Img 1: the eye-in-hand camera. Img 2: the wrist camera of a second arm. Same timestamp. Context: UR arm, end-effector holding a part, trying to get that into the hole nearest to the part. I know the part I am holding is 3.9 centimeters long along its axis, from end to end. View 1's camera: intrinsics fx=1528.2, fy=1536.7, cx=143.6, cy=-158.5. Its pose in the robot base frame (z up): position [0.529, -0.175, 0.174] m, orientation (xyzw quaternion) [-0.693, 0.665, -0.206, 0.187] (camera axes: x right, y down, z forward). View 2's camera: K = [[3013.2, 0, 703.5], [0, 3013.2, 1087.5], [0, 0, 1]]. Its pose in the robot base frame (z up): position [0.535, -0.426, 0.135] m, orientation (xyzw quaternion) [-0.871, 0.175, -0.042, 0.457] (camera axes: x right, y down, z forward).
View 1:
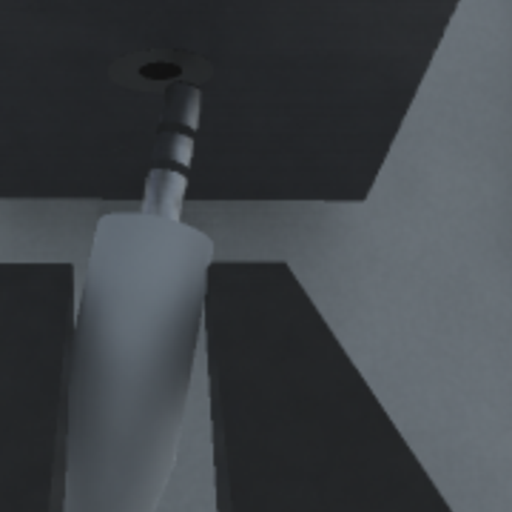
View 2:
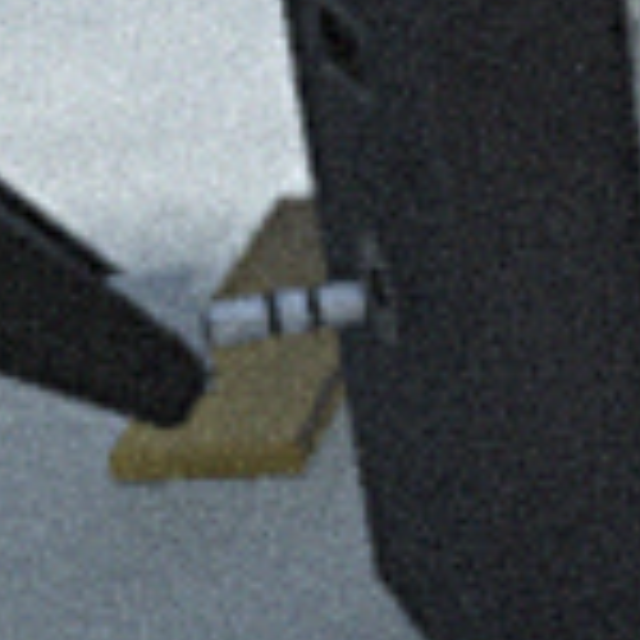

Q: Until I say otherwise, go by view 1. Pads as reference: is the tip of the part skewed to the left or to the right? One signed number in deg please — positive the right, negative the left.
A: 12
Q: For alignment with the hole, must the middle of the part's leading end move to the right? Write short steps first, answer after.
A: Tip at (185, 86), hole at (160, 70)
Gap along the axis ≈ 1.6 mm
Pushed straight in, it lands at (185, 70)
Its miss has a component of 24.6 px to the right
Scale that way ≈ 10.88 px/mm
Offset = 24.6 / 10.88 = 2.3 mm
=> no
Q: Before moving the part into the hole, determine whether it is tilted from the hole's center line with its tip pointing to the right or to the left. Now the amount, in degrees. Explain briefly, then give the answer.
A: Tip at (185, 86)
30 mm back along its center line: (117, 426)
If it were straight, that would be at (193, 433)
The difference has a component of 75.8 px to the left
At about 12.34 px/mm, that's 75.8 / 12.34 = 6.1 mm
Its rear end leans asin(6.1 / 30) = 12° that way, so its tip points to the right
=> 12 degrees right
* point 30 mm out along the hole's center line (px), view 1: (165, 413)
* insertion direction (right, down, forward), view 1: [-0.01, -0.85, 0.53]
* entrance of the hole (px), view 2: (379, 288)
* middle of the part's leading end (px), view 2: (368, 299)
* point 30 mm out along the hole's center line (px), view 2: (34, 366)
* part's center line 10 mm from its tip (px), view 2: (251, 318)
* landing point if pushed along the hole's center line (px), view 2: (386, 295)
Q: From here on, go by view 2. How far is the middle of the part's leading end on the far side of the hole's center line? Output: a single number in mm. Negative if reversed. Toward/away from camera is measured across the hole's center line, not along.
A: -2.2
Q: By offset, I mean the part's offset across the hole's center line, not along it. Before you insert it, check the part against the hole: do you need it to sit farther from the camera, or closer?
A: Farther
